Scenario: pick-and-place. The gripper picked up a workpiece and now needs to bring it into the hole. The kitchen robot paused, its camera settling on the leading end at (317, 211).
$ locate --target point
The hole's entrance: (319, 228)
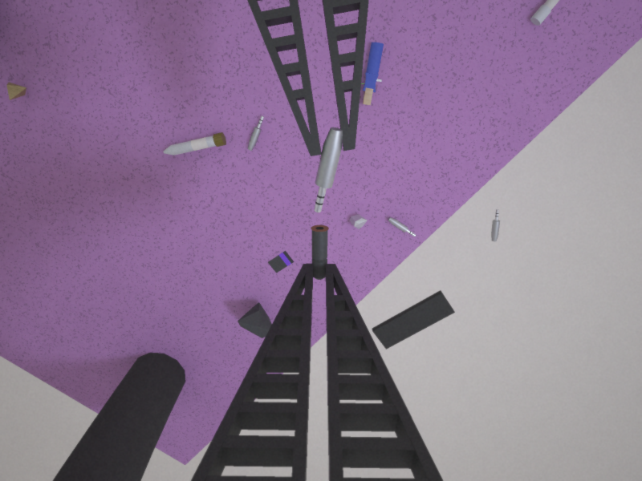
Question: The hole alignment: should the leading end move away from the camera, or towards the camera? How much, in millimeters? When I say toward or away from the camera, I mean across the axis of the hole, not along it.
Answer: 2.8 mm towards
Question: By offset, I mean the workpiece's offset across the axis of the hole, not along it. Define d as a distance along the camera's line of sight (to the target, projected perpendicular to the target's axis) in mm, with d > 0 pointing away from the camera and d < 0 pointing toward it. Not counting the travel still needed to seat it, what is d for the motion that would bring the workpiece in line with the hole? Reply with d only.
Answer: -2.8
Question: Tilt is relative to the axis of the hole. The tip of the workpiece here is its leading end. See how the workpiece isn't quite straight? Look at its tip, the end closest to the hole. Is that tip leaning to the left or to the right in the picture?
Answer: Left
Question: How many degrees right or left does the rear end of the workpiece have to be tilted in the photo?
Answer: 12° left.
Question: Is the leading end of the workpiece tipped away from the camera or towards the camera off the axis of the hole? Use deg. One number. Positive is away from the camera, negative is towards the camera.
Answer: 7
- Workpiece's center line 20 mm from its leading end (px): (326, 172)
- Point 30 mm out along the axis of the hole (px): (320, 165)
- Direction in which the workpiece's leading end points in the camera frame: [-0.20, 0.85, 0.48]
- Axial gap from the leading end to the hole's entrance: 7.5 mm
